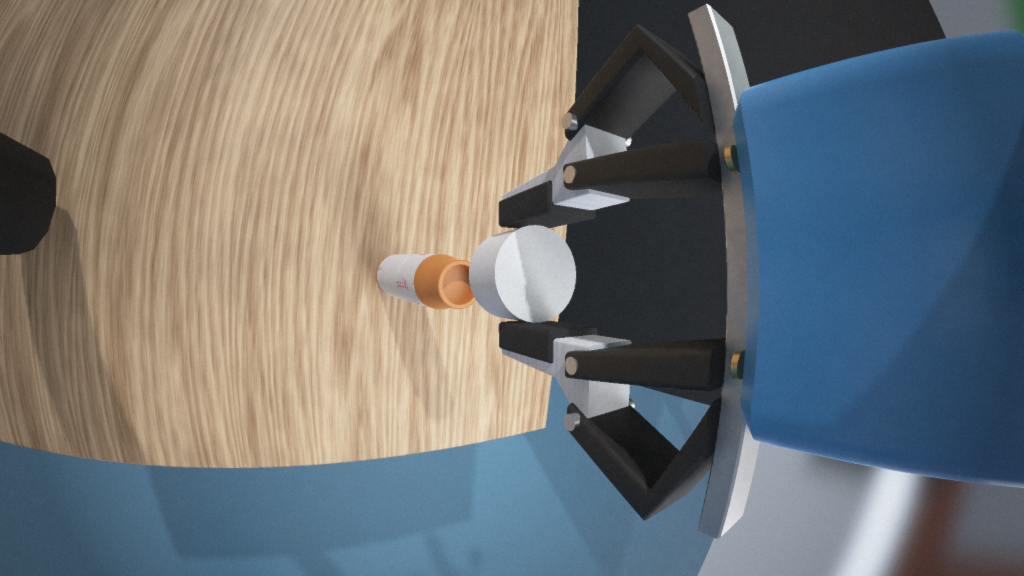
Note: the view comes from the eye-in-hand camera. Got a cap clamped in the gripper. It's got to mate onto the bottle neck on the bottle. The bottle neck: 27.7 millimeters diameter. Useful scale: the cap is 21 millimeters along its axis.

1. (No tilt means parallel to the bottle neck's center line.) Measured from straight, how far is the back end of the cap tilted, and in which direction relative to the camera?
7°, toward the camera
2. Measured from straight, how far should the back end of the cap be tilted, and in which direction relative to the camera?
7°, away from the camera
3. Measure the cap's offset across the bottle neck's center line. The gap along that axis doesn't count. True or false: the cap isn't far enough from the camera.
True
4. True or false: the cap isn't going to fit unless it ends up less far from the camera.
False
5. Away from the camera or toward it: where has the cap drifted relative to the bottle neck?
Toward it
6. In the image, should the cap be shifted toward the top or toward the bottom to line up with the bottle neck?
Toward the bottom
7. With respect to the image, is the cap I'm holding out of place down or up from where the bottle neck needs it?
up
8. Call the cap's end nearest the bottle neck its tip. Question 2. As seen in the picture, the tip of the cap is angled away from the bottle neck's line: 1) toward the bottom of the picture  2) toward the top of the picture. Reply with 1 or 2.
1
